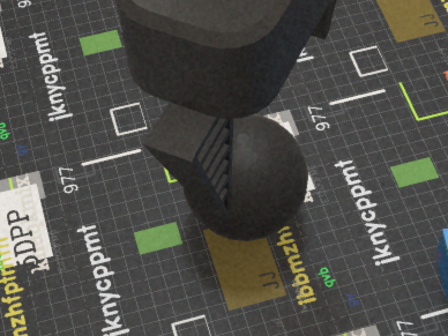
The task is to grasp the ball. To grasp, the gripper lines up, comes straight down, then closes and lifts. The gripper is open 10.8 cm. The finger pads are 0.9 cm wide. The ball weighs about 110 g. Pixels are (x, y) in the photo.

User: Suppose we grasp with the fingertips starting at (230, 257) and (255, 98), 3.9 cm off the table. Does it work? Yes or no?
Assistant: Yes
